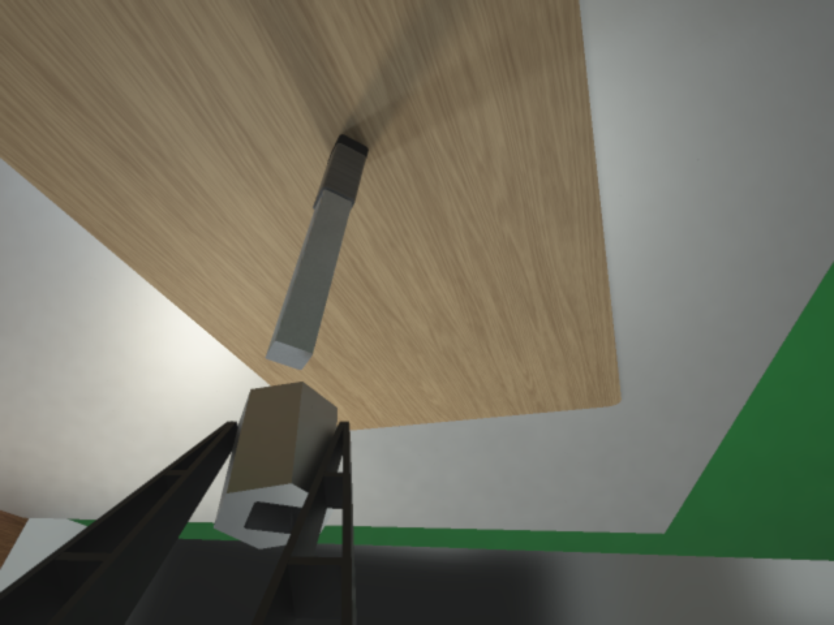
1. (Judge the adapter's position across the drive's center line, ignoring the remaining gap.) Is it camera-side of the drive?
No.
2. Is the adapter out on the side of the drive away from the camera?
Yes
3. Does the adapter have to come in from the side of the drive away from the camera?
Yes
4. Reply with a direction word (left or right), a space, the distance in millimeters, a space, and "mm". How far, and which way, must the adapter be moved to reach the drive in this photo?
left 5.0 mm
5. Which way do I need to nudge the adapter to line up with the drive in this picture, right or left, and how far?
Left, 5.0 mm
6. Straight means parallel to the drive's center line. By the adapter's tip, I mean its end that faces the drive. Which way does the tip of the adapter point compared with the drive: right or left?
Left
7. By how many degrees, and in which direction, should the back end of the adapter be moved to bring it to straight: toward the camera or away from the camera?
18°, away from the camera
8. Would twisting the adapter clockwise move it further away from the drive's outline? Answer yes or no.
No
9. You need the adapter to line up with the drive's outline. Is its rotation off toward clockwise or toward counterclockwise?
It's off toward counterclockwise.
